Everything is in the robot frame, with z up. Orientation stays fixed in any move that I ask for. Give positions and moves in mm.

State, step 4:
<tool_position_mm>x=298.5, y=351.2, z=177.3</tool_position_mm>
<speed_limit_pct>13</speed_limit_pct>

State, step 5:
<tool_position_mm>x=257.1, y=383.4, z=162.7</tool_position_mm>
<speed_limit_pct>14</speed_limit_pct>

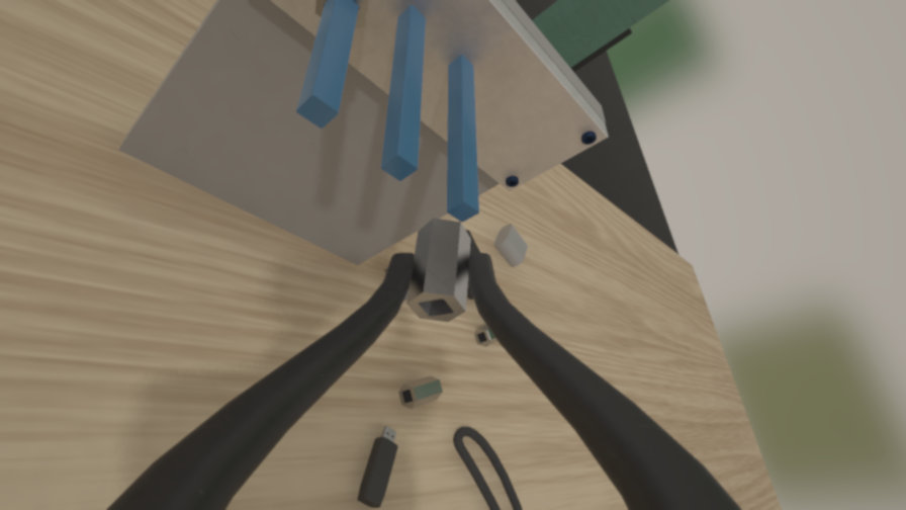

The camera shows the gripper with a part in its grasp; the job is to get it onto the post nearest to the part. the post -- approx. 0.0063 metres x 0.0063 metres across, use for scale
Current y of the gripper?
383.4 mm
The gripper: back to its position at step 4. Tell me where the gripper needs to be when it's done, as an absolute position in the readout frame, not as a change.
x=298.5, y=351.2, z=177.3
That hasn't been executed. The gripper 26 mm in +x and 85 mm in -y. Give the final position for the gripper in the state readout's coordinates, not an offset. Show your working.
Now at x=257.1, y=383.4, z=162.7
Move by x=26.0, y=-85.0, z=0.0
x: 257.1 + 26.0 = 283.1
y: 383.4 - 85.0 = 298.4
z: 162.7 + 0.0 = 162.7
So: x=283.1, y=298.4, z=162.7
